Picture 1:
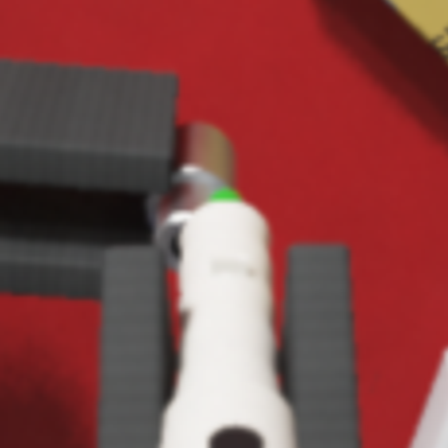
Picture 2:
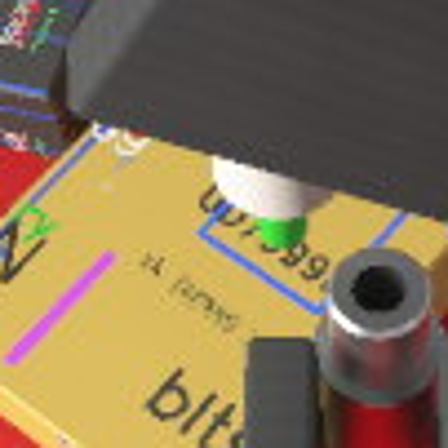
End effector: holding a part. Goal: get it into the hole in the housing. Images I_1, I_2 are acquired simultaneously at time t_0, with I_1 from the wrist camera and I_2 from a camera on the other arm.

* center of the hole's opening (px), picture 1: (188,246)
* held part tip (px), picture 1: (225,203)
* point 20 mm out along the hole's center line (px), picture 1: (181,334)
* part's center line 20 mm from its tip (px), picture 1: (226,296)
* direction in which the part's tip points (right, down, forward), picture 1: [-0.02, -0.57, 0.82]
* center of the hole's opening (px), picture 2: (379,289)
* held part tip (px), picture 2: (283,227)
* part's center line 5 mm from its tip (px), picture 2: (281,191)
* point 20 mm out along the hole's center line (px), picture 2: (379,140)
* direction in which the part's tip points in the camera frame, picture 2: [-0.03, 0.42, 0.91]
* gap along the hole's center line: 3 mm
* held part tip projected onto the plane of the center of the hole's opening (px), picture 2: (285,246)
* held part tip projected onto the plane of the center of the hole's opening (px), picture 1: (225,193)

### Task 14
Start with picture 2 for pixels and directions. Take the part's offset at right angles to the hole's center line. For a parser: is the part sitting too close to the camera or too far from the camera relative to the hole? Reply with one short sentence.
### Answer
It is too far from the camera.

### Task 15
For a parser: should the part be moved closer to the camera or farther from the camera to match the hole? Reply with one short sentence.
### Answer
It should be moved closer to the camera.

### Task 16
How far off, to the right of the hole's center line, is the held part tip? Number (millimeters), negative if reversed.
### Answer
-7

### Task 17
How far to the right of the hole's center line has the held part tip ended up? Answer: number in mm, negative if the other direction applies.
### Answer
-7

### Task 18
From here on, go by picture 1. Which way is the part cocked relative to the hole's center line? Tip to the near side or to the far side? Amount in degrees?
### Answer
2° to the near side

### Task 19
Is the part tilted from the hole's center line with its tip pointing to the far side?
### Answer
no
